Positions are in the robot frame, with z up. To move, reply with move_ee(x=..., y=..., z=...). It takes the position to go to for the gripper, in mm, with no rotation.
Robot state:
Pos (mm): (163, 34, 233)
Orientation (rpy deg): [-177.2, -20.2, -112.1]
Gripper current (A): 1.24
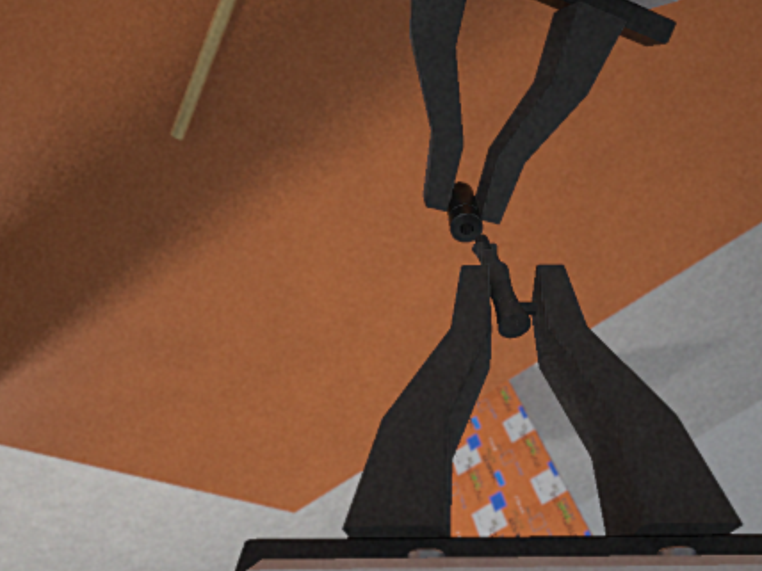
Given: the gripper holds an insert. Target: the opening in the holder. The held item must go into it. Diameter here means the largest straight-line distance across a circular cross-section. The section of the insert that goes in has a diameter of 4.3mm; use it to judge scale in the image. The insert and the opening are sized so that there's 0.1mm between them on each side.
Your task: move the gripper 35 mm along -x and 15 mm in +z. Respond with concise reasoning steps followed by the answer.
Now at (163, 34, 233)
Move by (-35, 0, 15)
x: 163 - 35 = 128
y: 34 + 0 = 34
z: 233 + 15 = 248
So: move_ee(x=128, y=34, z=248)
